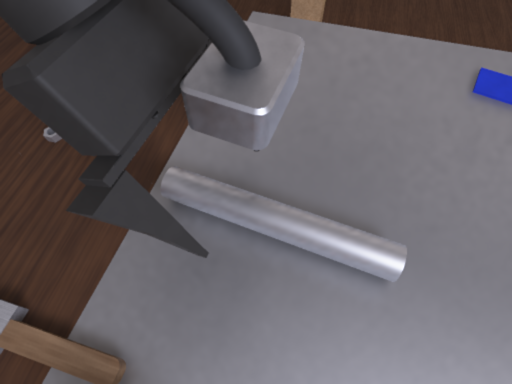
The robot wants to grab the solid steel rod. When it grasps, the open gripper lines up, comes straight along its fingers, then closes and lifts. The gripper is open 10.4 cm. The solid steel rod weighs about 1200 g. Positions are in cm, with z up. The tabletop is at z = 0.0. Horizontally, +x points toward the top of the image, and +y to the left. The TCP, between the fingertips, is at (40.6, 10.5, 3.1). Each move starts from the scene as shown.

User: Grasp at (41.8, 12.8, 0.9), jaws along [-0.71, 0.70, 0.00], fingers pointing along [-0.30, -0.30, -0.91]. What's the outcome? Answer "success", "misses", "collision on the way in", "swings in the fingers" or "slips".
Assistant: swings in the fingers

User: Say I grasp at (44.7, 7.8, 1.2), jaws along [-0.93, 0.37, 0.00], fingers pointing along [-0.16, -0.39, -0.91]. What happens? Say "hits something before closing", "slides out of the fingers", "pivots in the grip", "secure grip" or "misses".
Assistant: hits something before closing

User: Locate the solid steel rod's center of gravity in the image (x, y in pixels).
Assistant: (275, 219)
